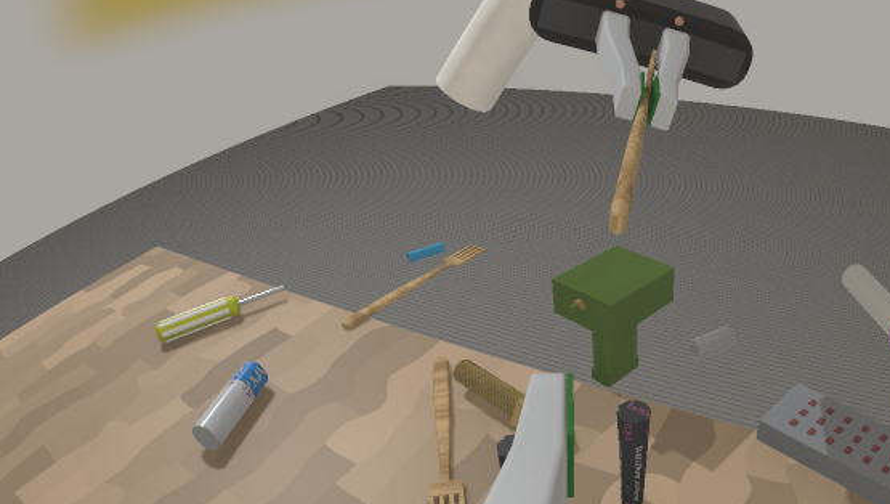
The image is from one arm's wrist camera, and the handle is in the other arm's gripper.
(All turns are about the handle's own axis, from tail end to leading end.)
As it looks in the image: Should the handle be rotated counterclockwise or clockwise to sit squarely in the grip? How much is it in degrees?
11° clockwise
